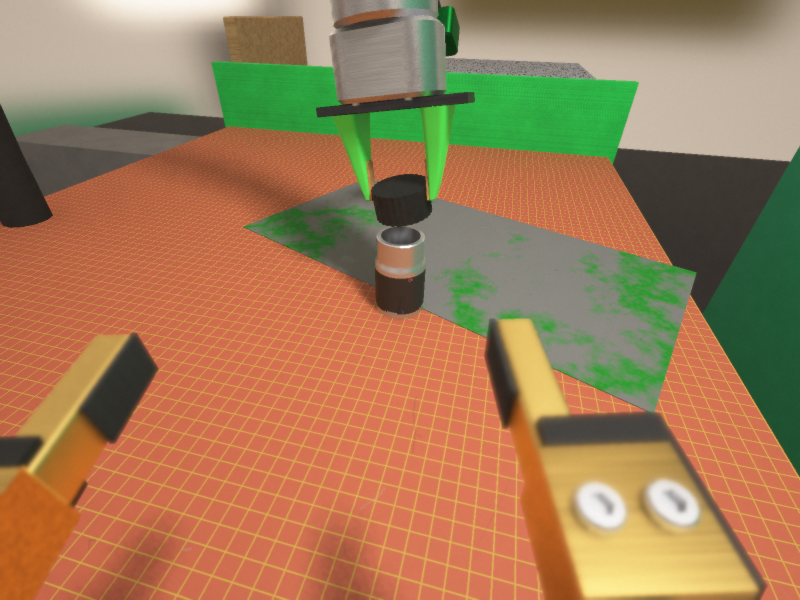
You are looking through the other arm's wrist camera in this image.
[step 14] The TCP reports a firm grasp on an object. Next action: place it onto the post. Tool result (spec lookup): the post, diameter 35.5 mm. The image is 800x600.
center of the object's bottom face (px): x=404, y=213
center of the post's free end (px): x=400, y=235
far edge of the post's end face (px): x=401, y=225
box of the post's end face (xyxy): [377, 225, 424, 246]
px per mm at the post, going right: 1.4
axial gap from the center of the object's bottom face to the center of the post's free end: 13.4 mm
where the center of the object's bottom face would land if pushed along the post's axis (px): x=403, y=230
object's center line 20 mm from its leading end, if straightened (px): x=405, y=186
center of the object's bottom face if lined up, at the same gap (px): x=401, y=218

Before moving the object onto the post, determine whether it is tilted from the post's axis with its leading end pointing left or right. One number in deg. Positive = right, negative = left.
10

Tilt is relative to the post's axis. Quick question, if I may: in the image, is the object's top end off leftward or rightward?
It is off 10° leftward.

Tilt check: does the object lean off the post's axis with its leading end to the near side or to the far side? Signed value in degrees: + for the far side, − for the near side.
2

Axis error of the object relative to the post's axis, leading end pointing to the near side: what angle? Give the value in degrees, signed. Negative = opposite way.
-2

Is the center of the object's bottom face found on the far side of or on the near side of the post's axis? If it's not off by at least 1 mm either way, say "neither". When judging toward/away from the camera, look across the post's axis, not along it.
far side

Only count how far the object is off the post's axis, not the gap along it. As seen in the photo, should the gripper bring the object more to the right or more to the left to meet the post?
It should bring it more to the left.

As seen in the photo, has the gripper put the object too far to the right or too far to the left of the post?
It has put it too far to the right.
